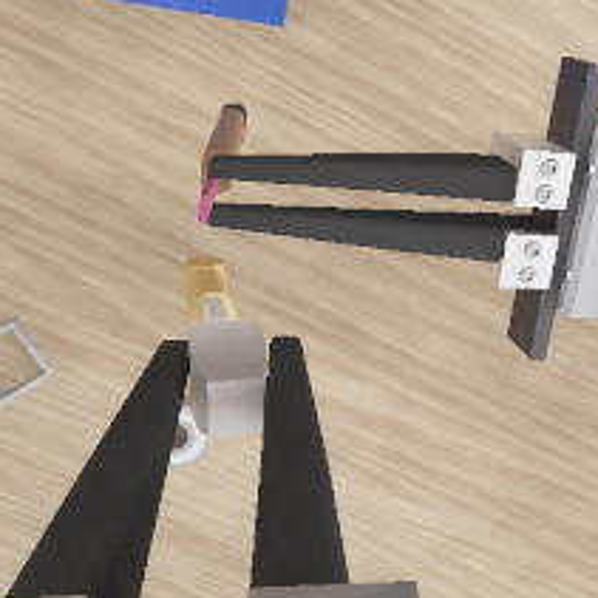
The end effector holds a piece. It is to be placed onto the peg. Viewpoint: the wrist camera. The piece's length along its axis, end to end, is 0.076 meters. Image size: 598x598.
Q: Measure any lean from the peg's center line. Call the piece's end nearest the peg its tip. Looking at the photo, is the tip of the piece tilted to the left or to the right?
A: To the left.

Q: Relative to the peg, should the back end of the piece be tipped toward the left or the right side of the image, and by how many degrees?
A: Toward the left side, 8 degrees

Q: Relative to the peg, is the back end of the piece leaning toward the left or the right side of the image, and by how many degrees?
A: Toward the right side, 8 degrees

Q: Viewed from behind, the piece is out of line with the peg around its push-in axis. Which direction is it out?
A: Counterclockwise

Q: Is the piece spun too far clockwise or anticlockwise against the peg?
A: anticlockwise

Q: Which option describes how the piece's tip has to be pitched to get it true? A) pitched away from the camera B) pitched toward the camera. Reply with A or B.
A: B

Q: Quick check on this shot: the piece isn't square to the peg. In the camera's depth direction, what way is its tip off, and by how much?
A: Away from the camera, 7°

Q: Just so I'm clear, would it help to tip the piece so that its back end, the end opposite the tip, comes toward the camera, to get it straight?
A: No

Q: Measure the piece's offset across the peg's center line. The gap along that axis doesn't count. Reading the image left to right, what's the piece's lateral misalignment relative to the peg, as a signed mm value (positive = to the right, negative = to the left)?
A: +5.6 mm

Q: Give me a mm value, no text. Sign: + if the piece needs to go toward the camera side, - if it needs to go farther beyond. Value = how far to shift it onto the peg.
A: 12.2
